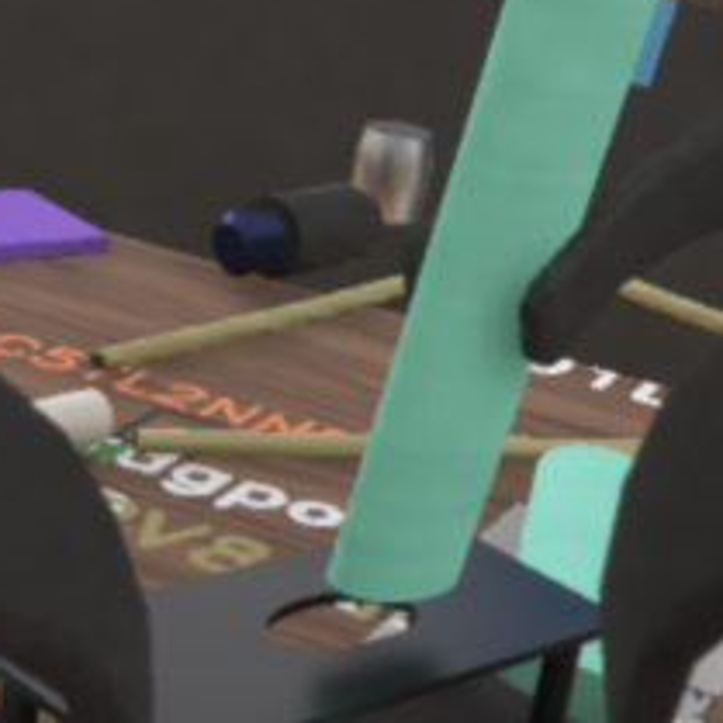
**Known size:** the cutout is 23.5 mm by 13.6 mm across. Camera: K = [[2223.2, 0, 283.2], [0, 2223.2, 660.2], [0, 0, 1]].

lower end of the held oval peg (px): (393, 574)
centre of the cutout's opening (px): (342, 618)
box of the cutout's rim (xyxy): [266, 591, 417, 648]
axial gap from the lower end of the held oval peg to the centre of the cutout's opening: 7.6 mm
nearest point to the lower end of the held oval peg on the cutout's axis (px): (351, 565)
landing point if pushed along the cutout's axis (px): (384, 627)
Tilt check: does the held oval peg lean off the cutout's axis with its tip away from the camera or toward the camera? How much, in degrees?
away, 2 deg
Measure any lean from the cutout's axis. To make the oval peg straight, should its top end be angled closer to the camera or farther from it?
It should be angled farther from the camera.
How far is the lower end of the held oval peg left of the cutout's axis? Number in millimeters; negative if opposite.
-5.4
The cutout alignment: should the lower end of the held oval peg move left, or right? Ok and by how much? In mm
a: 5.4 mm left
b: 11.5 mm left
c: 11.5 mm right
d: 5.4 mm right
a
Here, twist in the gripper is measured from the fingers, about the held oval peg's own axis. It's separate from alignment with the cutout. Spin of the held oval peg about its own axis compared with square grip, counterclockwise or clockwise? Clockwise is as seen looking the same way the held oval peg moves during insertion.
clockwise
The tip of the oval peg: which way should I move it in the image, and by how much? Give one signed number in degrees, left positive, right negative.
-7°
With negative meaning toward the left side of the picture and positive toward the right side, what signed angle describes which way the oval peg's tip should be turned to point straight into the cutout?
+7°
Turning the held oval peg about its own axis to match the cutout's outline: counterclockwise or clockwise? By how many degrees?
clockwise, 2 deg
